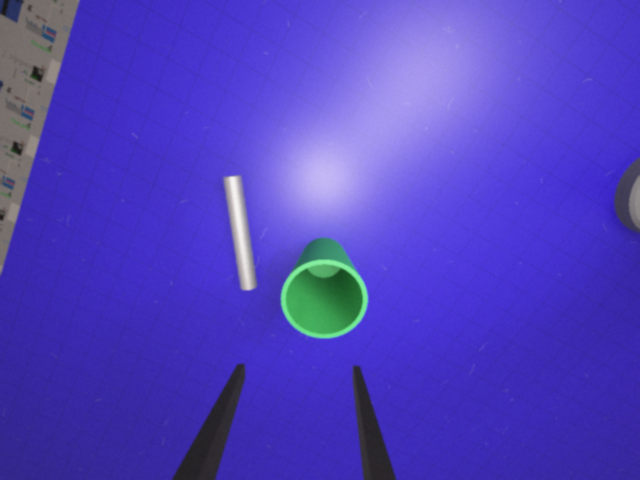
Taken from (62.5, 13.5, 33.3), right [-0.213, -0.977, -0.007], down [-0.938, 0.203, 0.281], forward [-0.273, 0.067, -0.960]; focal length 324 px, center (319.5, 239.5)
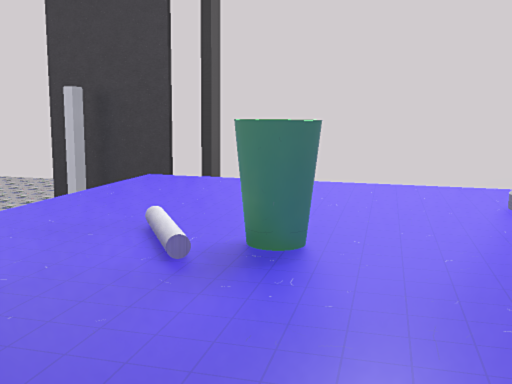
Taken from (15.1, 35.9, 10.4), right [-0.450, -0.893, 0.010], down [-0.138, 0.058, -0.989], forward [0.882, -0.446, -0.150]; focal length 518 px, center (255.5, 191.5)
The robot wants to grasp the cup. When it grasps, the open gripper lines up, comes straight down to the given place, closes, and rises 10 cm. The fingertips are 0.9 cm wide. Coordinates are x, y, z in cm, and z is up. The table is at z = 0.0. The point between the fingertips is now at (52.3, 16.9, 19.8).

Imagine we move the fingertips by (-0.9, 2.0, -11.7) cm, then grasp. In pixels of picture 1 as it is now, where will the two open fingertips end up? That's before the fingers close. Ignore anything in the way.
(256, 291) and (319, 292)

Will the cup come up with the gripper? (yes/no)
yes

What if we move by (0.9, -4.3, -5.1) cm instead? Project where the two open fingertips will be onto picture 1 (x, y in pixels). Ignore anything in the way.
(325, 292) and (410, 293)

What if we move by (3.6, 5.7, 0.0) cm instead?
(109, 327) and (220, 329)
